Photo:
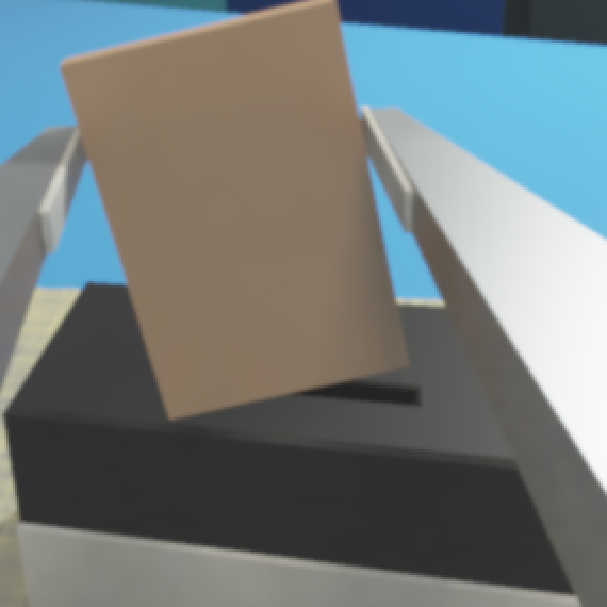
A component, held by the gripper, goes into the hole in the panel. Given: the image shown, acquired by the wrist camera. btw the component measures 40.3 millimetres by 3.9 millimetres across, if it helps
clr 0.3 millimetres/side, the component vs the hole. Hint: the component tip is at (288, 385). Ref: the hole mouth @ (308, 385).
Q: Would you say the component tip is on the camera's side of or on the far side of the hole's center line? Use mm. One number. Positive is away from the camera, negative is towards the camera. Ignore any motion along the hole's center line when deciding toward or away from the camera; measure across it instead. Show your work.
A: Bottom at (288, 385), hole at (308, 385)
Gap along the axis ≈ 14.2 mm
Pushed straight in, it lands at (289, 454)
Its miss has a component of 69.1 px towards the camera
Scale that way ≈ 4.17 px/mm
Offset = 69.1 / 4.17 = 16.6 mm
Final answer: -16.6
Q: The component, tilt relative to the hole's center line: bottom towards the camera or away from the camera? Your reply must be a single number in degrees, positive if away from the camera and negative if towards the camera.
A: -1
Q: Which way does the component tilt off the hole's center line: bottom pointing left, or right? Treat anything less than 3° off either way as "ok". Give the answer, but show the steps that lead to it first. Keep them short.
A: Bottom at (288, 385)
50 mm back along its center line: (216, 108)
If it were straight, that would be at (282, 102)
The difference has a component of 65.5 px left
At about 6.79 px/mm, that's 65.5 / 6.79 = 9.6 mm
Its top leans asin(9.6 / 50) = 11° that way, so its bottom points right
Final answer: Right
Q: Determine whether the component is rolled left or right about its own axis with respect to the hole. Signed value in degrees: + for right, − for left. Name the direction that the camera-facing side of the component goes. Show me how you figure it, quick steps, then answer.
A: Across its bottom, its midline runs from (170, 412) to (407, 359)
Matched to the hole, that would run from (174, 394) to (411, 377)
So it's rolled about 12° right
Final answer: 12
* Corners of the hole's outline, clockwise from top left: (207, 368), (416, 387), (418, 404), (203, 384)
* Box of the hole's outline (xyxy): [203, 368, 418, 404]
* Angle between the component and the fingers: 93°
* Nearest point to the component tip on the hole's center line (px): (308, 322)
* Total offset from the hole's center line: 17.0 mm
